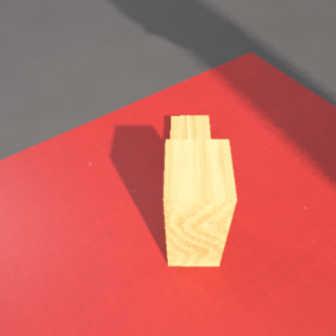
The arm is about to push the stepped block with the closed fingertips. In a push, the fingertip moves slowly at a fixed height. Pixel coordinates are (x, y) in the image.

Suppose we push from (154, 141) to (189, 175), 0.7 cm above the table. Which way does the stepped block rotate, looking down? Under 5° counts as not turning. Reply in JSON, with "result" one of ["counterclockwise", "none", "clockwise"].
{"result": "clockwise"}
